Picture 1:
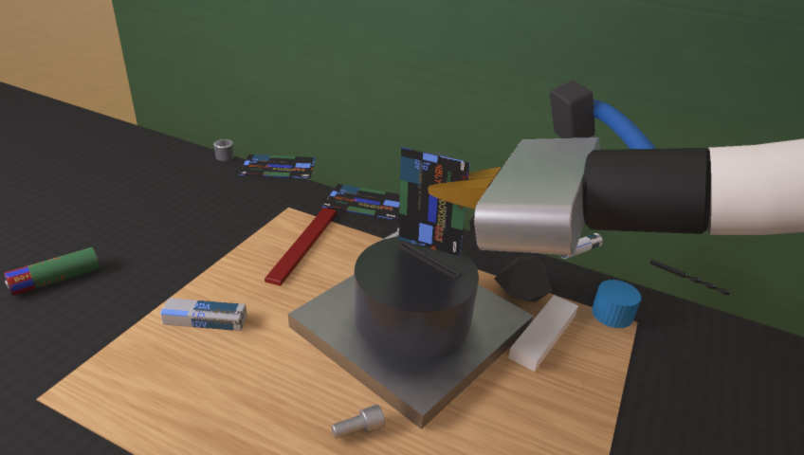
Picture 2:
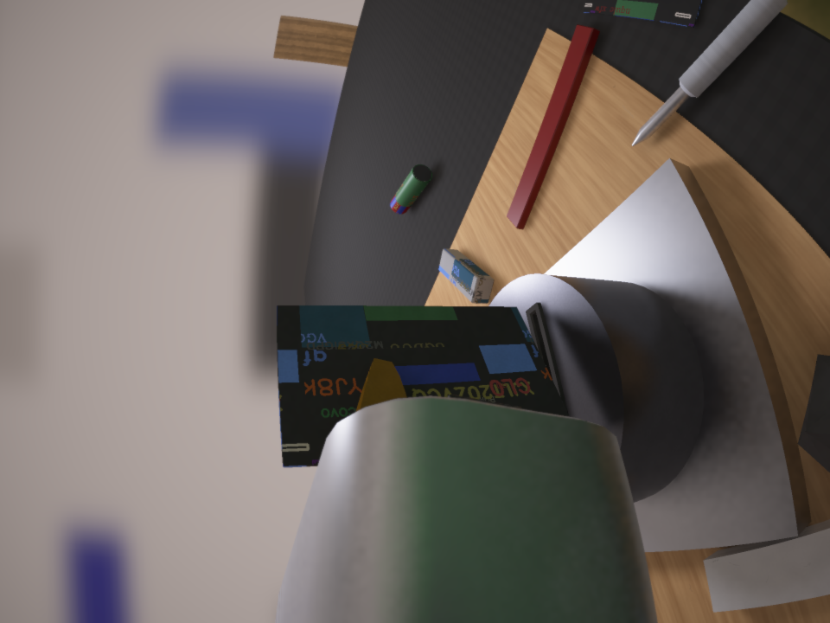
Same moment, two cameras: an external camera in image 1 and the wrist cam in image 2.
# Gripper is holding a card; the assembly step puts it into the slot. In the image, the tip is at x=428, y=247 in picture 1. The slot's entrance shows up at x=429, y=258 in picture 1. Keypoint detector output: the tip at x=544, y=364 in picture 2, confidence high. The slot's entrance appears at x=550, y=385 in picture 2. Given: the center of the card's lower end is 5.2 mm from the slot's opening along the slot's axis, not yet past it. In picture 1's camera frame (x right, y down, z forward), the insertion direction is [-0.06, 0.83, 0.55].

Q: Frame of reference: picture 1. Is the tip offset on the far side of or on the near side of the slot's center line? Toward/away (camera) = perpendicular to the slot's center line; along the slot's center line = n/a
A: far side
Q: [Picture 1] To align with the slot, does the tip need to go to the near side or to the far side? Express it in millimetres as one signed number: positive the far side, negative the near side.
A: -8.2
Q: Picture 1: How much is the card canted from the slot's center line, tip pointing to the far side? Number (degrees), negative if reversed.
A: 2
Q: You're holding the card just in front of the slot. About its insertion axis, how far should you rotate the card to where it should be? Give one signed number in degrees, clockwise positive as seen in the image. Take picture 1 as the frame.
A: +18°
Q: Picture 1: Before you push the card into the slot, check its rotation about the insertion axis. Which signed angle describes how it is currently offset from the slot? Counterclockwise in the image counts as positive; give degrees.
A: +18°
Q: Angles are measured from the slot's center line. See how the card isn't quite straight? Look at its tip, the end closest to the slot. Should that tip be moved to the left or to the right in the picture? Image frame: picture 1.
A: Left
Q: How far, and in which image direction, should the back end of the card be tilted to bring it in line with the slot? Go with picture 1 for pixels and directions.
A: 2° to the right
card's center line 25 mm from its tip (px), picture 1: x=430, y=222
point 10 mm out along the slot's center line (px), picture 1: x=430, y=248
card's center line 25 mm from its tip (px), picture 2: x=479, y=369
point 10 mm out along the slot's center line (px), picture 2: x=527, y=387
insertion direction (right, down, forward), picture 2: [0.93, 0.02, 0.36]
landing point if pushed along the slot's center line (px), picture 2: x=556, y=364
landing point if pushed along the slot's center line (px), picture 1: x=428, y=252
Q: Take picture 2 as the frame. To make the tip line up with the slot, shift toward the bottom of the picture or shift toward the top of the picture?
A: down
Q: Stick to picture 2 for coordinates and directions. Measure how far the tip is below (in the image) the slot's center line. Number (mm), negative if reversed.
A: -7.1
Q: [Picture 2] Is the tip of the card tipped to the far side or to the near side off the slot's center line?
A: near side
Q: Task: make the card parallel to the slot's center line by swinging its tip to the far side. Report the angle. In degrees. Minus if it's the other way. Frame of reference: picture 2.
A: 3
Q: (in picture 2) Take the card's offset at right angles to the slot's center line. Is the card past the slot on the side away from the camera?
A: No
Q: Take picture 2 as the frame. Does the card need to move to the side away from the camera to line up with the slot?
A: Yes
